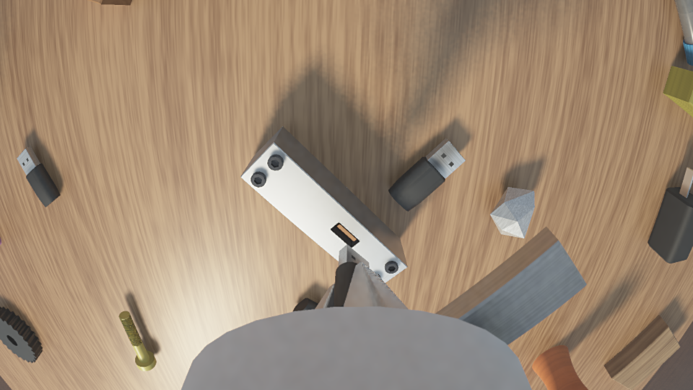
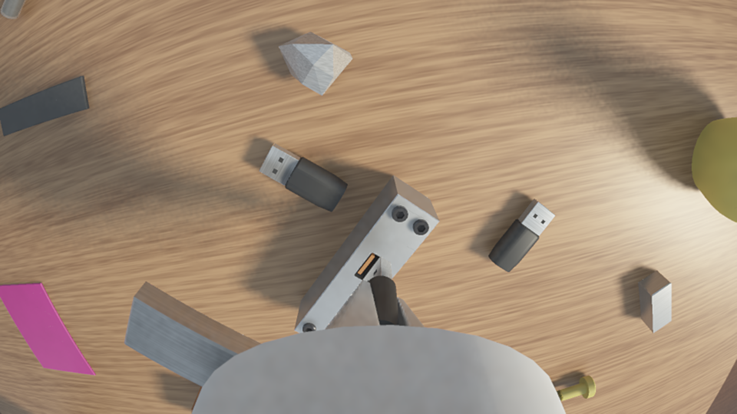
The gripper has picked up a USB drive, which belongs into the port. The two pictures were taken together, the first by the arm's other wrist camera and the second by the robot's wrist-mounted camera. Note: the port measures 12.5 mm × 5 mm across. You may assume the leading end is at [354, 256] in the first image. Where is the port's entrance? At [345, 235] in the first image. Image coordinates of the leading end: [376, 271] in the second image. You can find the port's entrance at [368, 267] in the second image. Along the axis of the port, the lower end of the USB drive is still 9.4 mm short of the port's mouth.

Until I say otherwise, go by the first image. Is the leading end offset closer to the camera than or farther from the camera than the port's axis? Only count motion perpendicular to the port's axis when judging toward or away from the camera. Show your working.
The first image: leading end at [354, 256], port at [345, 235]
The second image: leading end at [376, 271], port at [368, 267]
Let g be the gap along the axis, d the offset away from the first image's camera, and s the offset to the right in the first image
s ≈ 3.1 mm
In the first image it looks 8.2 mm out along the axis: 0.54 g + 0.84 d - 0.02 s = 8.2
In the second image it looks 1.6 mm out along the axis: 0.52 g - 0.21 d - 0.83 s = 1.6
Solving: g = 9.5 mm, d = 3.7 mm
So: Farther

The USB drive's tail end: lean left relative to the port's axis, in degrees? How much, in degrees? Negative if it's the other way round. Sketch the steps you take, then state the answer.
Leading end at [354, 256]
10 mm back along its center line: [354, 272]
If it were straight, that would be at [355, 273]
The difference has a component of 0.8 px left
At about 2.83 px/mm, that's 0.8 / 2.83 = 0.3 mm
Its tail end leans asin(0.3 / 10) = 2° that way, so its leading end points right
So: 2
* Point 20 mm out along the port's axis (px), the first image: [346, 266]
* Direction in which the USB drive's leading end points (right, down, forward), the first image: [0.01, -0.41, 0.91]
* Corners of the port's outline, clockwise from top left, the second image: [371, 251], [382, 258], [364, 281], [353, 275]
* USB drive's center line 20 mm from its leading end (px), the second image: [377, 307]
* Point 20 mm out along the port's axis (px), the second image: [368, 298]
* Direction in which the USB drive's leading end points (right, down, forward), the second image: [0.01, -0.41, 0.91]
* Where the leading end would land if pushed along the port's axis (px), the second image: [375, 258]
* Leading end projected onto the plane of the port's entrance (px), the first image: [353, 243]

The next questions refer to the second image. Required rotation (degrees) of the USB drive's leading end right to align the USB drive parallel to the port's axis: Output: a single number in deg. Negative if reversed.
-1

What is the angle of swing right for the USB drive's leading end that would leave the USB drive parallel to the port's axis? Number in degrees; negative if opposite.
-1
